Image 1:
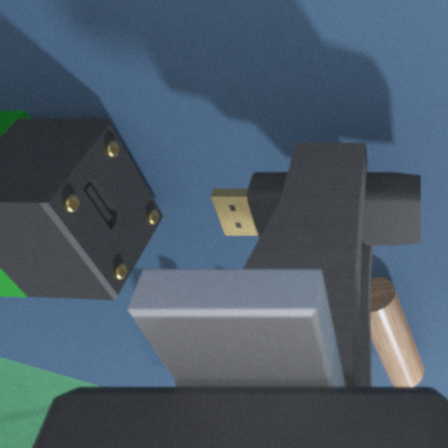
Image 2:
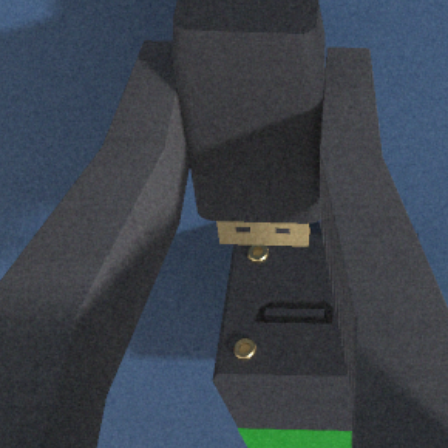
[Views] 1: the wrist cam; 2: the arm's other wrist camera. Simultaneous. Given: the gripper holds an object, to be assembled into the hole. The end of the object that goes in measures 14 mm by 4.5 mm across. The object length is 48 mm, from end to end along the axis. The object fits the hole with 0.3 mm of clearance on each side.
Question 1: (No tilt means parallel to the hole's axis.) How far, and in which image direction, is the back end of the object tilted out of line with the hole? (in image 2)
8° to the right

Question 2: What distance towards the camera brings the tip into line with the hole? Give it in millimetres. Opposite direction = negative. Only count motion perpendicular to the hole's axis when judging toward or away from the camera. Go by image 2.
-1.5

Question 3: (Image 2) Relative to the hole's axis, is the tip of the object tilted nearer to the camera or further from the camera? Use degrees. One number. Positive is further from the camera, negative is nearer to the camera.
-4

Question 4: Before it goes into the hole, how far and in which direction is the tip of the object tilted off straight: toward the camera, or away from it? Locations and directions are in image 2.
4° toward the camera

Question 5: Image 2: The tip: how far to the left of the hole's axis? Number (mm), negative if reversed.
+0.7

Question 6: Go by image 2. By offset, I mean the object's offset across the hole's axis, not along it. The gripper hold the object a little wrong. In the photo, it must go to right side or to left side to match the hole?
Right side
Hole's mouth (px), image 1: (102, 203)
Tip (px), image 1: (219, 209)
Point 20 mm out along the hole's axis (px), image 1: (176, 204)
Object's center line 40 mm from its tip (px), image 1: (386, 209)
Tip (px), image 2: (265, 234)
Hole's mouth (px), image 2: (294, 310)
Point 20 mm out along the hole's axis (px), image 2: (278, 260)
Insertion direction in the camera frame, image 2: [0.05, 0.59, 0.81]
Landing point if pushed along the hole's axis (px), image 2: (293, 318)
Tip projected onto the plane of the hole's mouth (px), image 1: (99, 207)

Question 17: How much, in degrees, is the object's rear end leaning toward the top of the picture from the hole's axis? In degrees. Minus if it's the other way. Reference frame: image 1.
+1

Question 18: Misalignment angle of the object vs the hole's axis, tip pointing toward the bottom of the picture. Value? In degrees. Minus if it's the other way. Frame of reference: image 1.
+1
